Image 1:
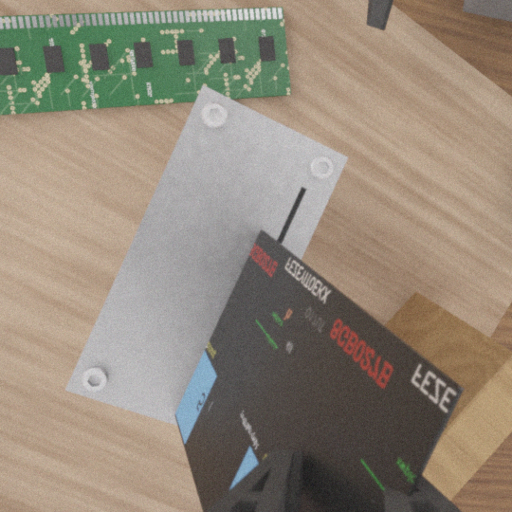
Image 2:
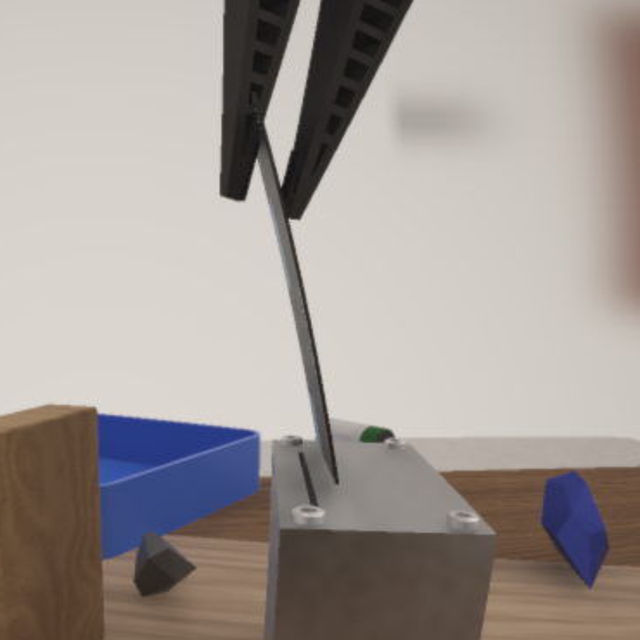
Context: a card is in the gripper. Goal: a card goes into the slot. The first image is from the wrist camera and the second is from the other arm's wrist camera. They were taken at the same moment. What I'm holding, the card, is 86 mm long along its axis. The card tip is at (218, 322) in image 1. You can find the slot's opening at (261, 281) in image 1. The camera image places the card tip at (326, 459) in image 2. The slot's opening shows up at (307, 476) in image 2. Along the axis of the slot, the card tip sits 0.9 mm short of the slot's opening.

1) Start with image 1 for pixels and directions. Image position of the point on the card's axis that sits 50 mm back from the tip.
(279, 425)

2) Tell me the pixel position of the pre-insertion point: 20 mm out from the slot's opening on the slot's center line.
(271, 300)

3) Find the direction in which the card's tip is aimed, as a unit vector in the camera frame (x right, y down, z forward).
[-0.40, -0.23, 0.89]

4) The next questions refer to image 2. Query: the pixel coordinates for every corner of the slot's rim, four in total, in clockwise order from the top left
(297, 452), (303, 452), (319, 508), (311, 508)

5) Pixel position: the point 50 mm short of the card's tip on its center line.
(289, 262)

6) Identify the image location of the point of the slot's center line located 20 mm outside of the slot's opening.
(309, 390)

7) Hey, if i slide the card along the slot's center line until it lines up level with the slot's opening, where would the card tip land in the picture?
(326, 463)

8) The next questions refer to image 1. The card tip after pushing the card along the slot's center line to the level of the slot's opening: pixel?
(218, 321)

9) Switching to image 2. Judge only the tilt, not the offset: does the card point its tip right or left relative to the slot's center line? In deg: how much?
Right, 11°

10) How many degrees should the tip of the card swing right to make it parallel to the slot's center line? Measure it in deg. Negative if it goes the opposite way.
-11

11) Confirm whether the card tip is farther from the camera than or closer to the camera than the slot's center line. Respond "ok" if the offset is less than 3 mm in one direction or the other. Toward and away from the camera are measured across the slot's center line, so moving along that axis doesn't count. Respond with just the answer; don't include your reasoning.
Farther

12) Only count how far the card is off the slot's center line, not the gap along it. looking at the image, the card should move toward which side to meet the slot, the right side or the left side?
the left side

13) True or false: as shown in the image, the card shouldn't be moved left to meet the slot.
False

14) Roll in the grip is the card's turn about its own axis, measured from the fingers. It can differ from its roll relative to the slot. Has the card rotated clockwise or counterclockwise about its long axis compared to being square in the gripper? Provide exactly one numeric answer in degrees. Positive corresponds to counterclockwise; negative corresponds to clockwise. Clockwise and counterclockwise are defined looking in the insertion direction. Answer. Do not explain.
-28
